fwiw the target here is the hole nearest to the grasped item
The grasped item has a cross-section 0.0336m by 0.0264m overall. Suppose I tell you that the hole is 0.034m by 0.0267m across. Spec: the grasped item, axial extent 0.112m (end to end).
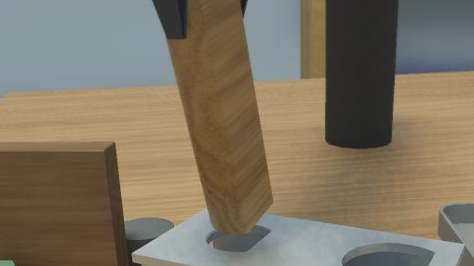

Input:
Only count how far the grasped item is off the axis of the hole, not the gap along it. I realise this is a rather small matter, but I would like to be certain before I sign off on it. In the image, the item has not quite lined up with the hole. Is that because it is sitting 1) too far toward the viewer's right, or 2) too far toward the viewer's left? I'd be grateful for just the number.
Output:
1
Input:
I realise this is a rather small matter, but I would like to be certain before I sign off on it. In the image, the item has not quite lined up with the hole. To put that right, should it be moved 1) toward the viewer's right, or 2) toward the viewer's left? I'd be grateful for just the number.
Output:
2
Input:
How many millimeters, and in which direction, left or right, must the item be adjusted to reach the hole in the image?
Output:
2.0 mm, left
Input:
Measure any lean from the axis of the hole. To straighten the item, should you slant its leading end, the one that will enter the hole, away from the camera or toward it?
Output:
toward
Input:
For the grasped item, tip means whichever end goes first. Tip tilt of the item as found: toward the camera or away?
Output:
As found, the tip is tilted 13° away from the camera.
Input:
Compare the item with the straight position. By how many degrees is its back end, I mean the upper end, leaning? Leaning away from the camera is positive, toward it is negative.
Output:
-13°
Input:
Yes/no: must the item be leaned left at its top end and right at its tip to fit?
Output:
no
